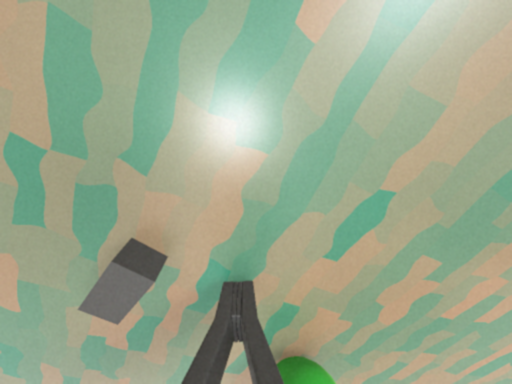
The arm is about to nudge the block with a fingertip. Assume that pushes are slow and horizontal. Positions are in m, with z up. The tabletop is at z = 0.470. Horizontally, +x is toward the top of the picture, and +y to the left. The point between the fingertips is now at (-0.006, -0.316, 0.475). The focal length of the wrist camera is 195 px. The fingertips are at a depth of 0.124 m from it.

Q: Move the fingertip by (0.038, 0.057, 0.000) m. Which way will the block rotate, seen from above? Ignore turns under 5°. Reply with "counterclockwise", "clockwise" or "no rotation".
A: counterclockwise

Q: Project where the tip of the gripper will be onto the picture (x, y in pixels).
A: (133, 250)

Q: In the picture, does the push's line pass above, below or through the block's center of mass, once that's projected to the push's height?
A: Above it
